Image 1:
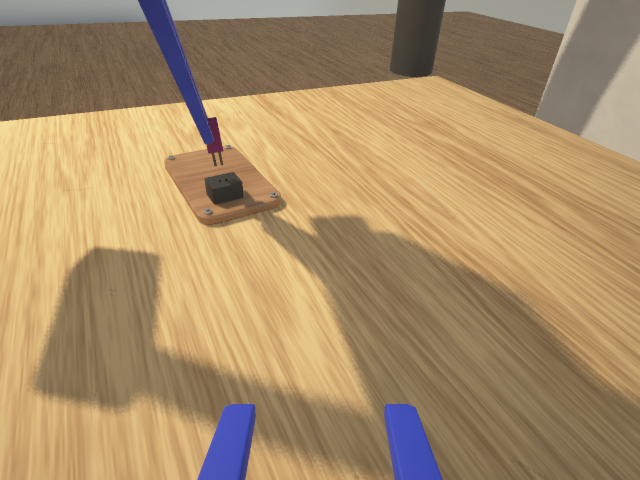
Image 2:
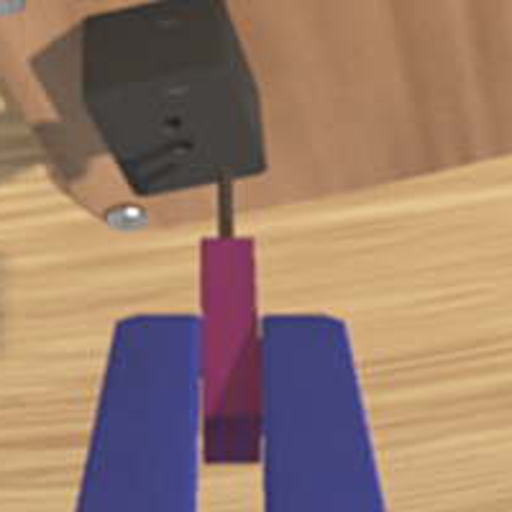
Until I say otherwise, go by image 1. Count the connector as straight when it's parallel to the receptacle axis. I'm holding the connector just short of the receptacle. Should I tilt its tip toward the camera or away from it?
Toward the camera.
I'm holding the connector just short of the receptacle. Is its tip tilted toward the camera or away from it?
Away from the camera.
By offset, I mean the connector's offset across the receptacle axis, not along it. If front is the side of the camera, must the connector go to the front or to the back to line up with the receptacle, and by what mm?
To the front, 3.9 mm.
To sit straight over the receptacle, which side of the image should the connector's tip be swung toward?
Left
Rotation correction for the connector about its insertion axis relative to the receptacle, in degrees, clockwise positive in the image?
-15
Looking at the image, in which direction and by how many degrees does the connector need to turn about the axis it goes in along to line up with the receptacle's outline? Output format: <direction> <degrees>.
counterclockwise 15
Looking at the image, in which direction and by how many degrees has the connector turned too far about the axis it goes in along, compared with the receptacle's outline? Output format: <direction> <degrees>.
clockwise 15
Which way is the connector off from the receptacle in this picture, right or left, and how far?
Left, 1.5 mm
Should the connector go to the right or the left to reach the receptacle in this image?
The right
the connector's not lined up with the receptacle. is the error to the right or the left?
to the left
